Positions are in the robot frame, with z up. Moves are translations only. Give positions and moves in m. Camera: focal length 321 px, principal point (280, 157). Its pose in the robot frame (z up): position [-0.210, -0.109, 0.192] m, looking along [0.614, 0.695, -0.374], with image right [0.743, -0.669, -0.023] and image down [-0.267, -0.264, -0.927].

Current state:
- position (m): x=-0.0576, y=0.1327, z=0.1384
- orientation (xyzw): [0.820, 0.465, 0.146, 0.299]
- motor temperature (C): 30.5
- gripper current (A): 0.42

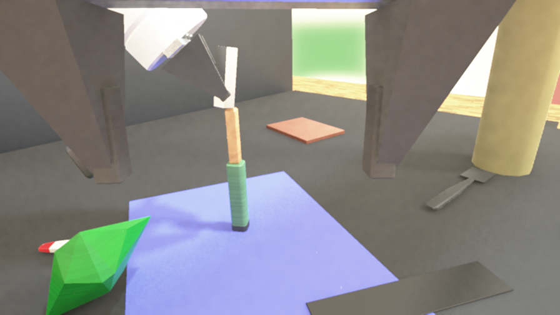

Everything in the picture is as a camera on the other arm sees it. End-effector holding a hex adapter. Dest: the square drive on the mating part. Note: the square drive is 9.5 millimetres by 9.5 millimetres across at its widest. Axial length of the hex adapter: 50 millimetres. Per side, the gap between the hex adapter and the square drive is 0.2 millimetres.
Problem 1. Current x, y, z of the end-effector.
x=-0.0576, y=0.1327, z=0.1384
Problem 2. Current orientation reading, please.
[0.820, 0.465, 0.146, 0.299]
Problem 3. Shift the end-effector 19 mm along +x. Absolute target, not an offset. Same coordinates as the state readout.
x=-0.0386, y=0.1327, z=0.1384
